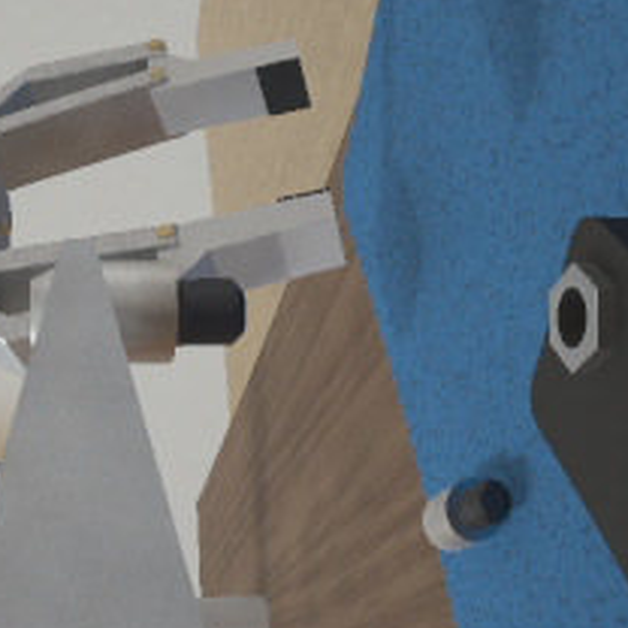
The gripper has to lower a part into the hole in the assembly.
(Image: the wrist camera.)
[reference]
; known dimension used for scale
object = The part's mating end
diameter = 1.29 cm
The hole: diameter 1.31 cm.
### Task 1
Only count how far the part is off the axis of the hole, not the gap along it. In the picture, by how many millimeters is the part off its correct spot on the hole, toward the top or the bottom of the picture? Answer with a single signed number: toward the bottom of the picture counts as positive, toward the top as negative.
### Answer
-1.3 mm
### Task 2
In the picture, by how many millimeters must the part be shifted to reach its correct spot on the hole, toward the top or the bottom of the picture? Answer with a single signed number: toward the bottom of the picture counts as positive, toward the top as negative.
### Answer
+1.3 mm
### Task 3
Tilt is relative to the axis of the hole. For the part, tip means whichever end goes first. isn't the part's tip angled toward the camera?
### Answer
no
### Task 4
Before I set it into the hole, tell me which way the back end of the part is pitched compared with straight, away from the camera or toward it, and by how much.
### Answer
Toward the camera by 4°
